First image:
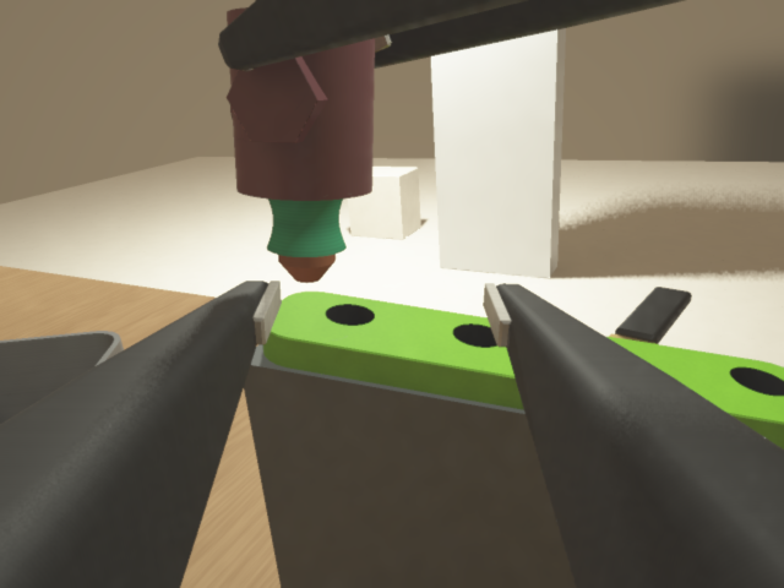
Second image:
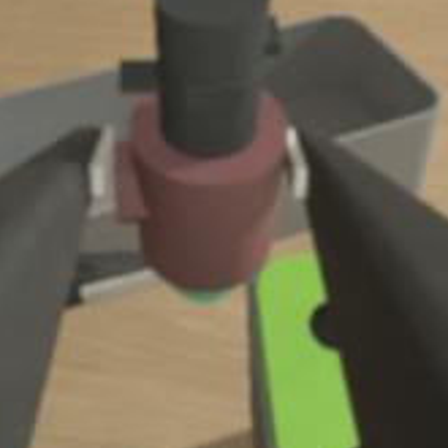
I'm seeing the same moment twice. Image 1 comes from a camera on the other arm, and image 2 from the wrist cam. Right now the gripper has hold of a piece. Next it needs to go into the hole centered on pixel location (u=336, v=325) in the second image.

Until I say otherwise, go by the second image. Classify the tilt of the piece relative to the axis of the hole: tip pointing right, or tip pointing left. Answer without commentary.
left
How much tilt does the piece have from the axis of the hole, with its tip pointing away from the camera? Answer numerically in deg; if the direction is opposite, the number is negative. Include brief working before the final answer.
If it were straight, the piece would be seen about 27° from end-on
It's seen about 32° from end-on
Its tail end leans 32 - 27 = 5° away from the camera, so its tip points toward the camera
Answer: -5
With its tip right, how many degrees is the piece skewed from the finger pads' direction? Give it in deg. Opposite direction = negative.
0
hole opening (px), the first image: [350, 314]
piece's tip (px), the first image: [307, 279]
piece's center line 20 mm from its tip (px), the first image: [305, 175]
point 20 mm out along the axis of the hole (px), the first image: [354, 239]
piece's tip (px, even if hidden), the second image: [204, 286]
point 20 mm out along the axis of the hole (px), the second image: [346, 284]
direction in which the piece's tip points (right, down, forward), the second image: [-0.02, 0.70, 0.71]
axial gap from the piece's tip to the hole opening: 20.4 mm
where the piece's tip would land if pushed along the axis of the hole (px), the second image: [209, 327]
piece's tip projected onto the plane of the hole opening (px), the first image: [304, 369]
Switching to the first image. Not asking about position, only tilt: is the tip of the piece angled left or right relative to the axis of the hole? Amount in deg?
3° right
